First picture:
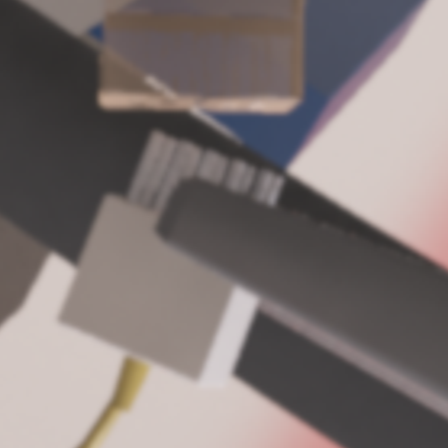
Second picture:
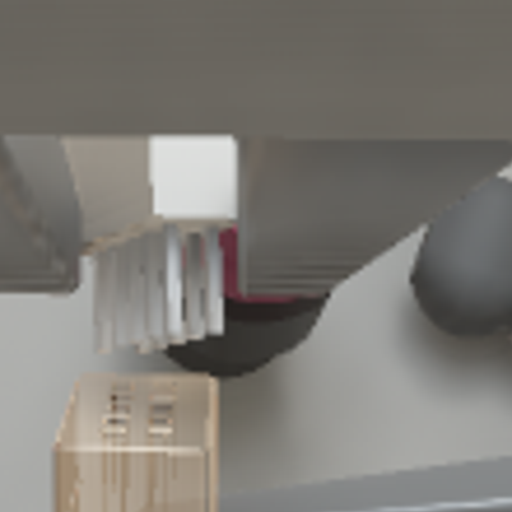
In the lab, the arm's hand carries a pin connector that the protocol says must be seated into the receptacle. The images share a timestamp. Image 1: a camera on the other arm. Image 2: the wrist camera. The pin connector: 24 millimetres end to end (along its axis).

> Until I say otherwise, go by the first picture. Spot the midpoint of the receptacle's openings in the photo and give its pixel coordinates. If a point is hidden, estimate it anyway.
[199, 104]
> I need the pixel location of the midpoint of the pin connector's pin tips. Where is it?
[217, 154]
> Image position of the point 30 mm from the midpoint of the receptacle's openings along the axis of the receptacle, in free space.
[190, 370]
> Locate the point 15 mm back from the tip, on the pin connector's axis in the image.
[169, 280]
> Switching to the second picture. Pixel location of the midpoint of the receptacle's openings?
[139, 407]
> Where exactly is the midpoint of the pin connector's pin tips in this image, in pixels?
[157, 343]
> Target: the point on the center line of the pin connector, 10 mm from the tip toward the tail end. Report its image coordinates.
[152, 220]
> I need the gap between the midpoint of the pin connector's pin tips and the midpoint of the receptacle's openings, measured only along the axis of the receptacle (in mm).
6.0
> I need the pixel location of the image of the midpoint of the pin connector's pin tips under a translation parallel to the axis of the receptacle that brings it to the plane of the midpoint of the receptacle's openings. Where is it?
[157, 415]
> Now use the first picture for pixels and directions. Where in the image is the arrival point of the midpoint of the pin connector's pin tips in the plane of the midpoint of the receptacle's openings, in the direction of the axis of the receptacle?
[219, 103]
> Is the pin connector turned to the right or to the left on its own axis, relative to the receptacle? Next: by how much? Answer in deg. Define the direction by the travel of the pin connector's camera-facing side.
27 deg left
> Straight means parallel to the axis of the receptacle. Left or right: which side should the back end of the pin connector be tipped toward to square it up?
Right
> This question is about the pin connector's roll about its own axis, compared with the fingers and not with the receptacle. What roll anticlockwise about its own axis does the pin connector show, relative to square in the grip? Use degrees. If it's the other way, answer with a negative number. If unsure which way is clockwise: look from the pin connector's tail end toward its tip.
+26
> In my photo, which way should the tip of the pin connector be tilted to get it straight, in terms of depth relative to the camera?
Away from the camera
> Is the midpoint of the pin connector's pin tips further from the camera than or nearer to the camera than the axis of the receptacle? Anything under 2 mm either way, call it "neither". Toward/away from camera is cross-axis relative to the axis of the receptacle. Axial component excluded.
neither
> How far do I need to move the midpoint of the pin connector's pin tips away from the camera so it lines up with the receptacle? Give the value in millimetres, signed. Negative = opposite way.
+1.4
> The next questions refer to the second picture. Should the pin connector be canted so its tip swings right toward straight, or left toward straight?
Left
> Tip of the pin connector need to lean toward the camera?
No
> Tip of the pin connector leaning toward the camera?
Yes
